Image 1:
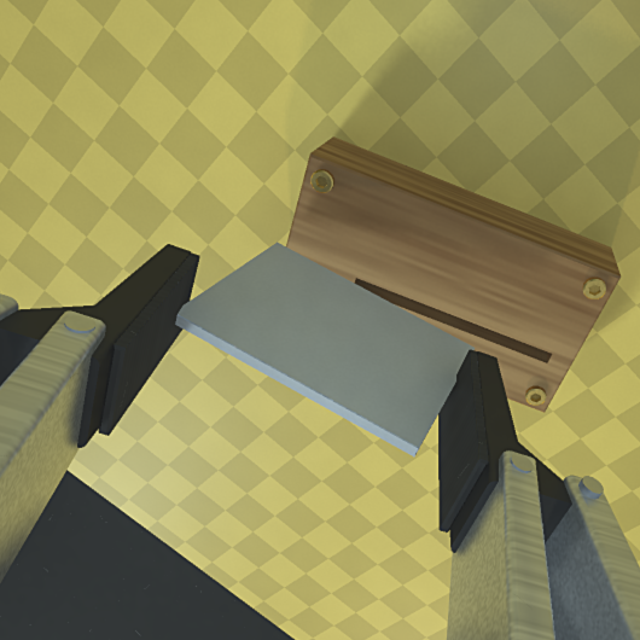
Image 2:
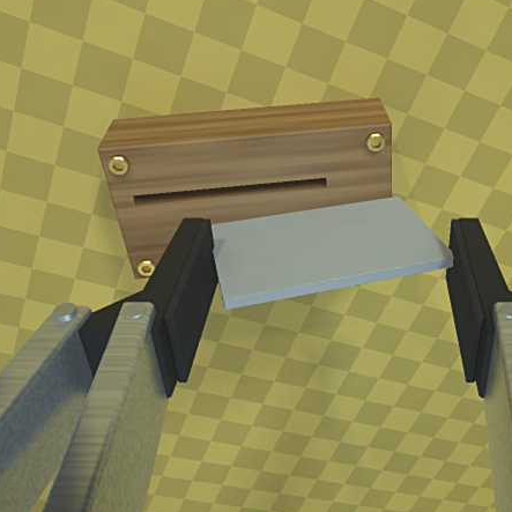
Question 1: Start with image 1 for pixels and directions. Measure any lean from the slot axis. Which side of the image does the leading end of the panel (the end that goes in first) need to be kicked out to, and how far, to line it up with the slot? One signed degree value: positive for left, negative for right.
10.5°
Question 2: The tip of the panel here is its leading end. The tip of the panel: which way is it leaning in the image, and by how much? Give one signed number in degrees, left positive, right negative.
-10.5°
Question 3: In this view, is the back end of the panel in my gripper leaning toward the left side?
Yes
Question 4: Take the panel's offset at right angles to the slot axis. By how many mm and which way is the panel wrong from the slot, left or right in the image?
24 mm left
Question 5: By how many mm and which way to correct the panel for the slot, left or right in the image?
24 mm right
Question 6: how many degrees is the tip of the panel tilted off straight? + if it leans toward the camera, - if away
+5.7°
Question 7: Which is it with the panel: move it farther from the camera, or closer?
Move it farther from the camera, 5 mm.
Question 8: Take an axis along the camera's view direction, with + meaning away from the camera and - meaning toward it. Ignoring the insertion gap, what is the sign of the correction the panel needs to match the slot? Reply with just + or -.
+
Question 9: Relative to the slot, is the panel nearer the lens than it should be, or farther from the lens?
Nearer
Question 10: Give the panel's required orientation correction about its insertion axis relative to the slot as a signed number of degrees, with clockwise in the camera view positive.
-2.0°
